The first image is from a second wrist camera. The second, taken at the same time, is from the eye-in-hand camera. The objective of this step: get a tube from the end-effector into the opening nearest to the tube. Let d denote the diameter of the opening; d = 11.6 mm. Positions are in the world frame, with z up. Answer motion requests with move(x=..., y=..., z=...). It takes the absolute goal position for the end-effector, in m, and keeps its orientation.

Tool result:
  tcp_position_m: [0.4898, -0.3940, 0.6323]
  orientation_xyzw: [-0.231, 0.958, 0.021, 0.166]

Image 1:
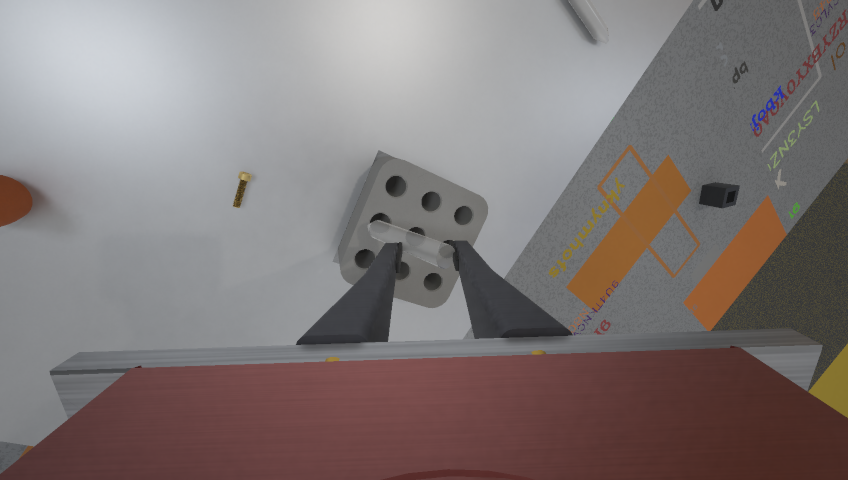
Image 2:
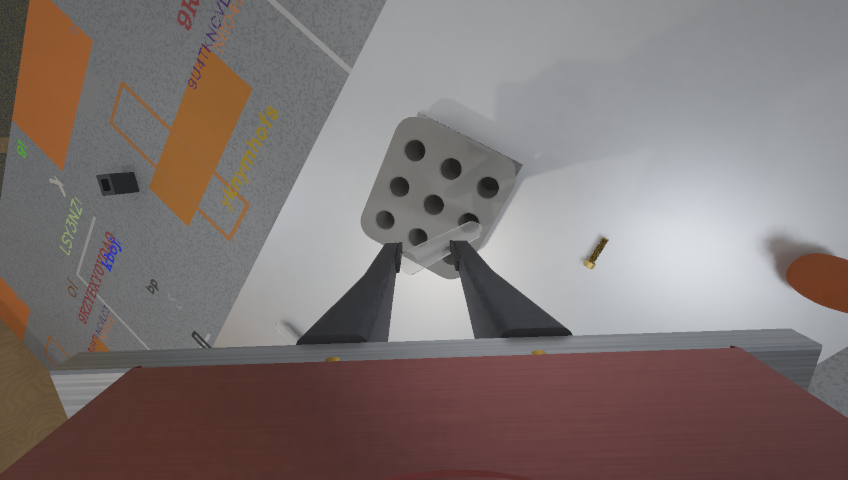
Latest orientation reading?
[-0.231, 0.958, 0.021, 0.166]
